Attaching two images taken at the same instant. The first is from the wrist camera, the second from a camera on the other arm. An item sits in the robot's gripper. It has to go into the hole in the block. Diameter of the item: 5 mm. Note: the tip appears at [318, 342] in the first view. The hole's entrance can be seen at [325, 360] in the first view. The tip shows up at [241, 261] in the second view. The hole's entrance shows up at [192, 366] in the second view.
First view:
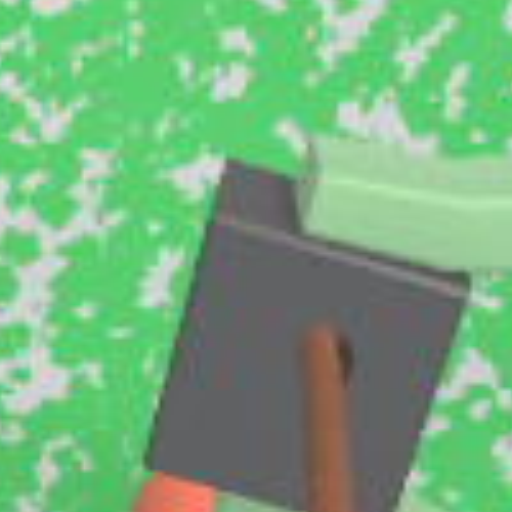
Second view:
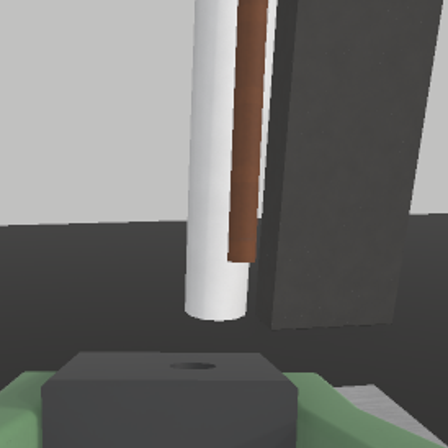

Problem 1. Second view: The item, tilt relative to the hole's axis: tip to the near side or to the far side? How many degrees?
far side, 3°
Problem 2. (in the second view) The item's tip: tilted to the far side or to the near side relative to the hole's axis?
far side
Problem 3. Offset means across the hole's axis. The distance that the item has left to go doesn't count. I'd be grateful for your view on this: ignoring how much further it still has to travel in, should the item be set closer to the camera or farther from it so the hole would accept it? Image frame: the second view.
closer
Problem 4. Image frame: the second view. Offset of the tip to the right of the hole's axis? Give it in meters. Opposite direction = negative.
0.0083
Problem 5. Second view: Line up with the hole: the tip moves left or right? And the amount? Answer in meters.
left, 0.0083 m
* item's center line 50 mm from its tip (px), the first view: [328, 492]
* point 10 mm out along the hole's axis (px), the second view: [193, 309]
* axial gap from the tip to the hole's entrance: 0.0184 m
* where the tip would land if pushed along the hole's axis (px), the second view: [239, 364]
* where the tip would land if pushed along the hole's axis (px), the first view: [324, 299]
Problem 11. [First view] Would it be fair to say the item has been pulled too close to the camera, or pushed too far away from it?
pulled
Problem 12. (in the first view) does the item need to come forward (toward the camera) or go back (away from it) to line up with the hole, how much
back, 8.9 mm
